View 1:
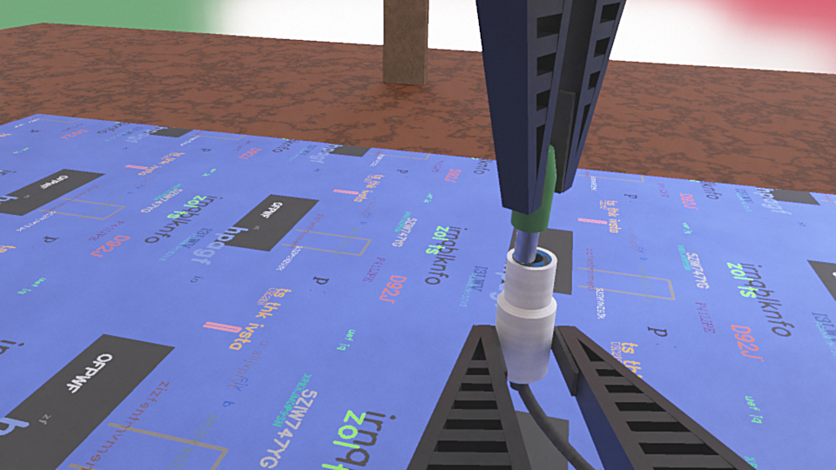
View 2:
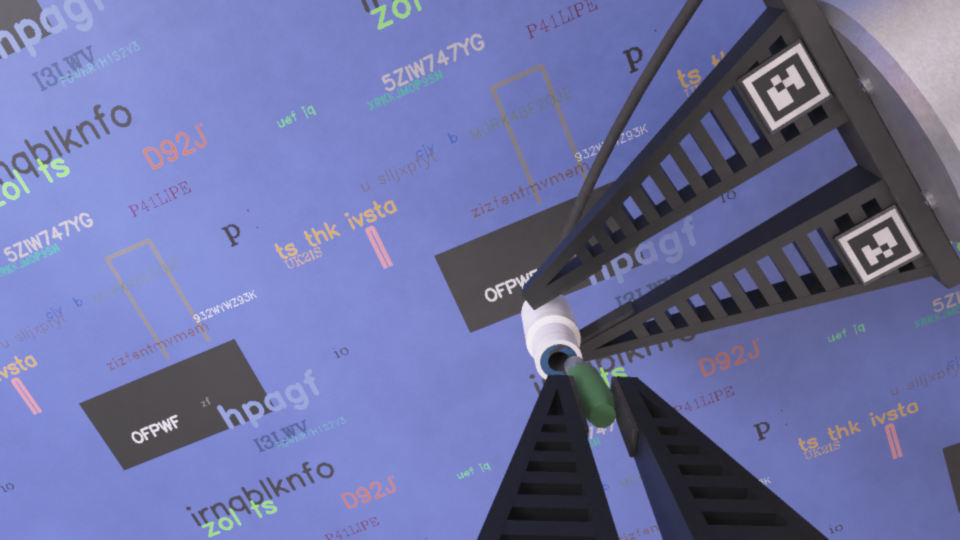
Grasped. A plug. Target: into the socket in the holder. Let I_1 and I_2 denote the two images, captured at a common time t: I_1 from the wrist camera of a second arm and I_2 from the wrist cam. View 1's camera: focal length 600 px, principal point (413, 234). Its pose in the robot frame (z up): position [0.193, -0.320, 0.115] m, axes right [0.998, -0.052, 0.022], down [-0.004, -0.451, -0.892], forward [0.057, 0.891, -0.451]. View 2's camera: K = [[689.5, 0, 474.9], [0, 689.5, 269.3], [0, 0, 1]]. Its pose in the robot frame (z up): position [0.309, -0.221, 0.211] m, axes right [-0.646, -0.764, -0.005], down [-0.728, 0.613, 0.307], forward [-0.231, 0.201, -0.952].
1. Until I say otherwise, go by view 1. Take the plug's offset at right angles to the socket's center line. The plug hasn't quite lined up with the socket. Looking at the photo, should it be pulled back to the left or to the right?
It should be pulled back to the right.

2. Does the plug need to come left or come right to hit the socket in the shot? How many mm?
Right, 2 mm

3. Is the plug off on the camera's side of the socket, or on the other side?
the camera's side

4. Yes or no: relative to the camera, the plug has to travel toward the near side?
No

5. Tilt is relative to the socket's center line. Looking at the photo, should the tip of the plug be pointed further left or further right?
It should be pointed further right.

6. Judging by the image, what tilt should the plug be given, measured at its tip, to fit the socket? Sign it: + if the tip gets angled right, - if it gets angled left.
2.0°

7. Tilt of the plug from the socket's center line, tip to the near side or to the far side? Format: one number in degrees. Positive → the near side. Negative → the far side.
-5.5

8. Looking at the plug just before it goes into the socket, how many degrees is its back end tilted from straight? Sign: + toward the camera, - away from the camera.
+5.5°
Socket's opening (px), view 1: (531, 257)
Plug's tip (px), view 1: (523, 259)
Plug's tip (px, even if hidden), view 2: (573, 364)
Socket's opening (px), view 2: (558, 361)
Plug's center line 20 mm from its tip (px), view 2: (591, 395)
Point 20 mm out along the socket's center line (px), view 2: (568, 397)
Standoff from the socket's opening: 1 mm
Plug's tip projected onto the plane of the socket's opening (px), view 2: (573, 362)
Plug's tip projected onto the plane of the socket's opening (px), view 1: (523, 263)
